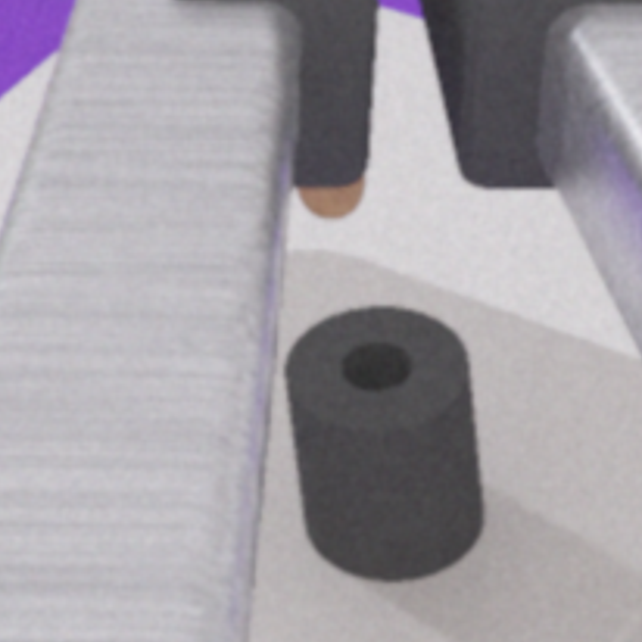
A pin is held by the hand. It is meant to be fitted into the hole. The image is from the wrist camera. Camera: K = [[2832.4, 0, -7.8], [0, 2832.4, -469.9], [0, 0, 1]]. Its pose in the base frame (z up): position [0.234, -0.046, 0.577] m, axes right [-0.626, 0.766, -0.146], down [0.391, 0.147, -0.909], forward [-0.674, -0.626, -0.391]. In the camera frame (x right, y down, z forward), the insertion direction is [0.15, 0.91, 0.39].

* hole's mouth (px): (376, 366)
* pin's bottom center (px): (329, 212)
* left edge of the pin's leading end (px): (313, 212)
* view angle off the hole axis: 49.8°
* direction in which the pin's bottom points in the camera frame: [0.00, 0.92, 0.38]
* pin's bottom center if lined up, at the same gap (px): (358, 210)
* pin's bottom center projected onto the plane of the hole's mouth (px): (348, 368)

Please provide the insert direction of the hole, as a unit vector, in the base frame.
[0.00, 0.00, -1.00]

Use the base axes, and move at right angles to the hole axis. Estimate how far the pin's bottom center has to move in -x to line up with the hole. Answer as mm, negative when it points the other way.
1

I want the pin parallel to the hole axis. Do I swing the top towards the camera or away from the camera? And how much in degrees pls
towards, 1.1°

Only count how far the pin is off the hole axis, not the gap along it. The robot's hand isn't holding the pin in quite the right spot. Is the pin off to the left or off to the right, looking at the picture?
It's off to the left.

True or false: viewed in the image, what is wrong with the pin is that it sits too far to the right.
False

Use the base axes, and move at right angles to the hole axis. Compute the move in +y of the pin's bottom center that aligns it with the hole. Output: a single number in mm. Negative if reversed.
1

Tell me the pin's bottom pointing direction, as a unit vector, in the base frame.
[0.10, -0.11, -0.99]
